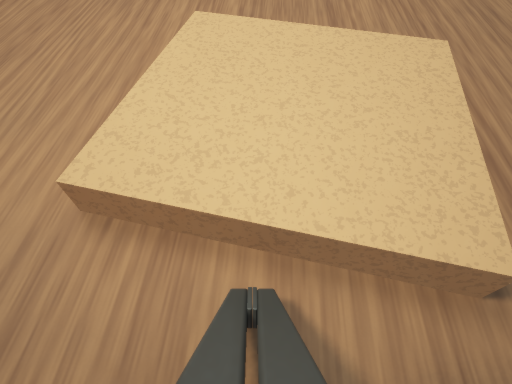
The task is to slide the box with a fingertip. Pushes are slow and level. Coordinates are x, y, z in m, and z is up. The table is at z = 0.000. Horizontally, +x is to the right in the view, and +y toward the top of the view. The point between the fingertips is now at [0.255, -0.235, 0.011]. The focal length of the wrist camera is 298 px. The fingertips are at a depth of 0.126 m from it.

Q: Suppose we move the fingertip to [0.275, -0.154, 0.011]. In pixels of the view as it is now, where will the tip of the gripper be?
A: [286, 156]

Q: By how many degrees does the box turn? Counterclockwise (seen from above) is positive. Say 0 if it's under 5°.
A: 0

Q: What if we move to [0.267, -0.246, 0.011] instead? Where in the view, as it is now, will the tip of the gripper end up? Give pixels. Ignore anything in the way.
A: [281, 324]
